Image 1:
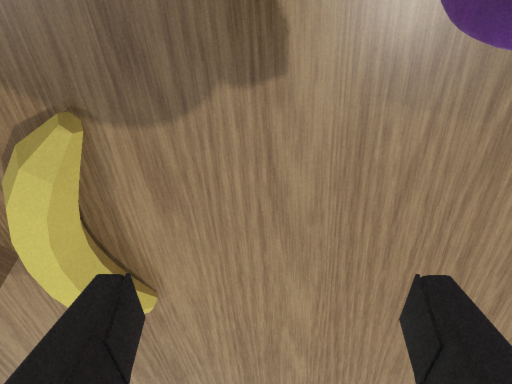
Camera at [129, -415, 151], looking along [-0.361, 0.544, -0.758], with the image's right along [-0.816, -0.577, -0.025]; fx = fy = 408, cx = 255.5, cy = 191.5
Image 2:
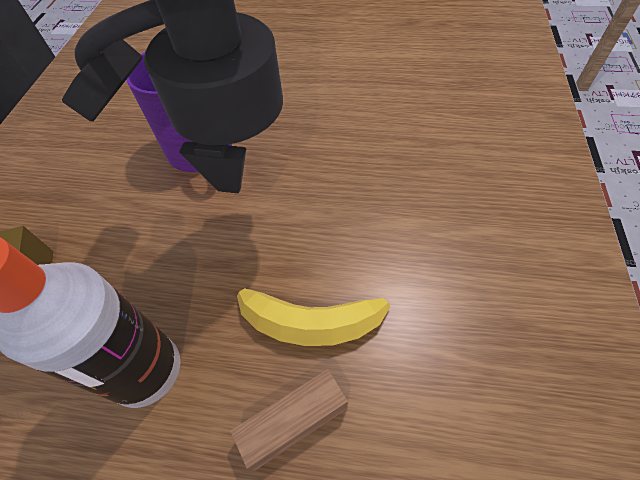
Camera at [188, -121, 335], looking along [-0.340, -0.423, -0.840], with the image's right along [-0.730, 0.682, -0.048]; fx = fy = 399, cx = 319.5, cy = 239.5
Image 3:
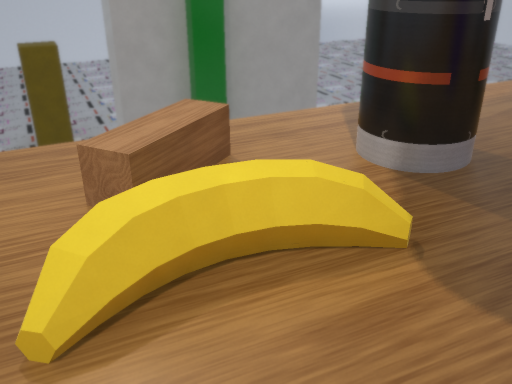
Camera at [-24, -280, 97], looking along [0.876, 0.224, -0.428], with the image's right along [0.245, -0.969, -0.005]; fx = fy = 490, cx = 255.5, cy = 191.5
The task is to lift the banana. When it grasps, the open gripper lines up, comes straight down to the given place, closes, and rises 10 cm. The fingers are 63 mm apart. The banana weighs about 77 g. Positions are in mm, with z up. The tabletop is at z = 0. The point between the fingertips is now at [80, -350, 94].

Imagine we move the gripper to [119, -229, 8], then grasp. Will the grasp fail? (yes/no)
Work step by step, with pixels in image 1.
Open fingertips: [12, 238] and [130, 238]
Their height above the table: 8 mm
Way in: clear.
The fingers overlap it by 22 mm from their tips.
Width at the pads: 35 mm
Once gripped, the pads press on it about 5° from head-on.
Weight: about 77 g
Center of mass: [70, 244], 7 mm horizontally from the middle of where it's gripped
The pads can hold that.
Answer: no

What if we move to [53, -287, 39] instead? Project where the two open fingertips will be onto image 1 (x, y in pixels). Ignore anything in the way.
[164, 279] and [305, 280]

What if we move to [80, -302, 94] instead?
[71, 370] and [281, 373]

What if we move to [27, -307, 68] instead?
[232, 339] and [396, 341]

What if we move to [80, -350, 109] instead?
[121, 355] and [424, 358]

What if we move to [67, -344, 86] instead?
[179, 298] and [413, 299]

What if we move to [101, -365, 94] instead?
[72, 222] and [392, 222]
